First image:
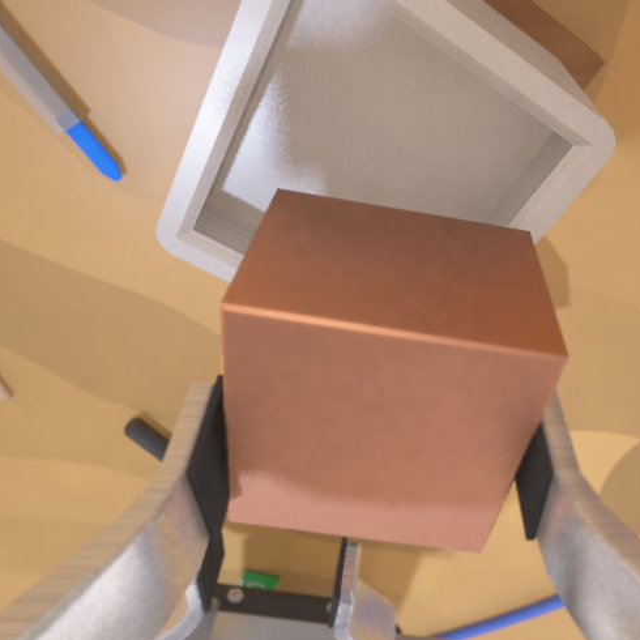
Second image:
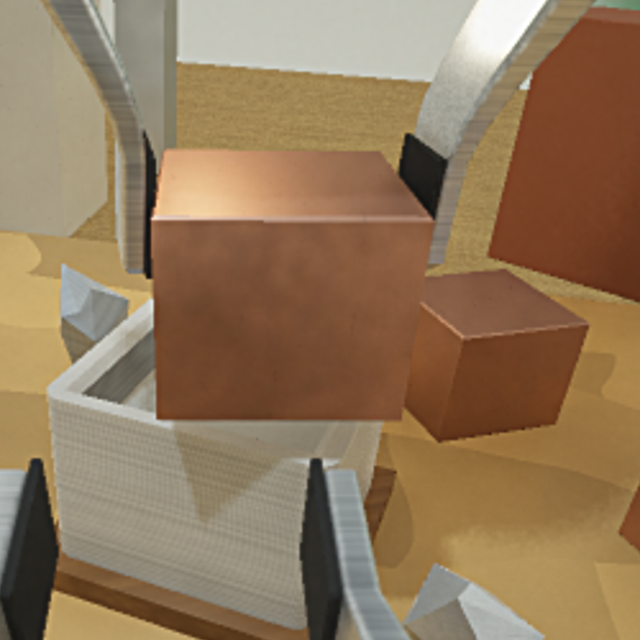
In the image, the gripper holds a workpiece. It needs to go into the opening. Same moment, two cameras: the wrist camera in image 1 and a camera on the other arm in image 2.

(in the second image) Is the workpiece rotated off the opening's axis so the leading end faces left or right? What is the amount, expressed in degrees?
right, 2°

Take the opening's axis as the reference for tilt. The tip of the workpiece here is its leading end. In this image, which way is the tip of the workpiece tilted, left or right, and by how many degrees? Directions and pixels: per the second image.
Right, 2 degrees

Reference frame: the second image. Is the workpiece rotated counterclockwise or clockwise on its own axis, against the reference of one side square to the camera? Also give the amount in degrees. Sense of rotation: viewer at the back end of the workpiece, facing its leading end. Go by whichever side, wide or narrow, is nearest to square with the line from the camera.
counterclockwise, 6°

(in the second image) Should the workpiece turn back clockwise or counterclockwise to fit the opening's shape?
clockwise

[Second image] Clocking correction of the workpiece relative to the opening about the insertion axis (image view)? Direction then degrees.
CW 23 deg

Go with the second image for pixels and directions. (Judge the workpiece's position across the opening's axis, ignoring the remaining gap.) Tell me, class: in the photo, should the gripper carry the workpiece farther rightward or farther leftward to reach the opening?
It should carry it farther leftward.

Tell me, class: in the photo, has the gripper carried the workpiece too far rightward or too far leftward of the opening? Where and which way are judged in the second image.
It has carried it too far rightward.

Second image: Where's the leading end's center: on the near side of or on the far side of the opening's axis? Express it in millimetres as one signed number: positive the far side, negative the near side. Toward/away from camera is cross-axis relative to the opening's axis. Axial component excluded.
-17.5

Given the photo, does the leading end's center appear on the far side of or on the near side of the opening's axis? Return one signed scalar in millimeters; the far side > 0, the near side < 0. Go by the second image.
-17.5

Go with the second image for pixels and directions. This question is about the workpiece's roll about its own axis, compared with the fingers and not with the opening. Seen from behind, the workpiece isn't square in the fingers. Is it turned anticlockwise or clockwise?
clockwise

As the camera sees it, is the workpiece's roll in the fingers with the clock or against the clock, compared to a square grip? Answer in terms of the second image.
with the clock
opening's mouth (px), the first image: (372, 194)
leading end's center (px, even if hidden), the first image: (386, 313)
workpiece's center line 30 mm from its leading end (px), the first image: (376, 430)
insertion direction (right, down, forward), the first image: [0.01, -0.66, 0.75]
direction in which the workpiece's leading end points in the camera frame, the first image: [0.04, -0.64, 0.77]
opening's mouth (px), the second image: (235, 361)
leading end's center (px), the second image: (270, 366)
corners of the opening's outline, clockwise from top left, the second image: (78, 387), (177, 297), (373, 337), (313, 447)
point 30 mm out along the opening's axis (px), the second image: (244, 221)
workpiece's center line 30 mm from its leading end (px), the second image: (279, 205)
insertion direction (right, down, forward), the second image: [-0.04, 0.81, 0.58]
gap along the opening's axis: 8.8 mm
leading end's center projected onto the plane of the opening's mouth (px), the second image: (266, 406)
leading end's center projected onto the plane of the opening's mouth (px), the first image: (387, 287)

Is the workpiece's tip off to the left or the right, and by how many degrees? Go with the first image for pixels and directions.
The right, 2°

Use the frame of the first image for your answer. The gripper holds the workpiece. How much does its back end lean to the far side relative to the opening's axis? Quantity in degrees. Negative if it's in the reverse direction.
-2
